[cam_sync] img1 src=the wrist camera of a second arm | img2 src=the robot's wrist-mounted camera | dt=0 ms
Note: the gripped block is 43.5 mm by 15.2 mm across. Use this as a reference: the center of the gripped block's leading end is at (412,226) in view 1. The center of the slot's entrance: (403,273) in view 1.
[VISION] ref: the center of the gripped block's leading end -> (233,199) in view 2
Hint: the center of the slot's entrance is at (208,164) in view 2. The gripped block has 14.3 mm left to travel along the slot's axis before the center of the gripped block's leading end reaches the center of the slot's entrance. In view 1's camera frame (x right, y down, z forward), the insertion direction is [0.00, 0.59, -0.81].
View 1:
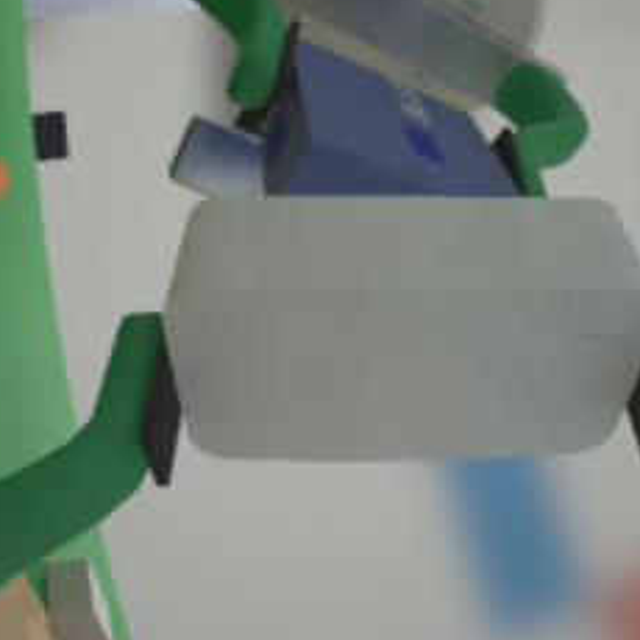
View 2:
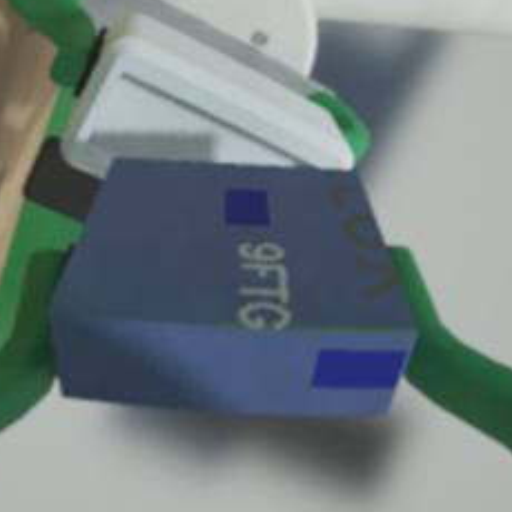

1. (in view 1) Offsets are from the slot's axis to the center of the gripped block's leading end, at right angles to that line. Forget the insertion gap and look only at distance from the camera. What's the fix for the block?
Move it toward the camera.

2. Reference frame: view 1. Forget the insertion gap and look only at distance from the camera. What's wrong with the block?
Too far from the camera.

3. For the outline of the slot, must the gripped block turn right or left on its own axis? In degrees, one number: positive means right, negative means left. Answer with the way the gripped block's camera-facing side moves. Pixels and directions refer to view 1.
-28

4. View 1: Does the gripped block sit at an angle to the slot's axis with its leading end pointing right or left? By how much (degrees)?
Right, 8°

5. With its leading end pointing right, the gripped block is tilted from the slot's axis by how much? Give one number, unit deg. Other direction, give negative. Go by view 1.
8

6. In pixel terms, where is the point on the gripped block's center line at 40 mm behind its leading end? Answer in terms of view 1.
(369,112)

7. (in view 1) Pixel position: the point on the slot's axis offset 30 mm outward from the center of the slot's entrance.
(390,161)

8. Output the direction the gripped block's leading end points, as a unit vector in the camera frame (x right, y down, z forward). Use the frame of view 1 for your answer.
[0.13, 0.58, -0.81]

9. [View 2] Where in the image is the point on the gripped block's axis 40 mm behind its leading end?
(229,354)

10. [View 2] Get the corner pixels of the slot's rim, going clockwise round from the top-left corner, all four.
(123,70), (331,173), (279,241), (79,154)

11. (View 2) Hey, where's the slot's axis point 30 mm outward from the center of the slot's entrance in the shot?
(221,257)

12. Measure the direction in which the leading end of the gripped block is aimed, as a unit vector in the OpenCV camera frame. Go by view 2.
[0.09, -0.45, 0.89]

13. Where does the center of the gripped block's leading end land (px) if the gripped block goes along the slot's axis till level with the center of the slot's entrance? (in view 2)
(226,160)

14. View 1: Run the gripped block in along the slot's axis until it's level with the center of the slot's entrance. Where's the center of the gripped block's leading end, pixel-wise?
(421,286)

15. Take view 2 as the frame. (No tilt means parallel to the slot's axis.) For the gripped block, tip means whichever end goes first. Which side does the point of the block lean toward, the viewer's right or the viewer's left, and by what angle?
The viewer's right, 6°

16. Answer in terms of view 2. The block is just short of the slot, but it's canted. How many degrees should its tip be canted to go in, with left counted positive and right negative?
+6°
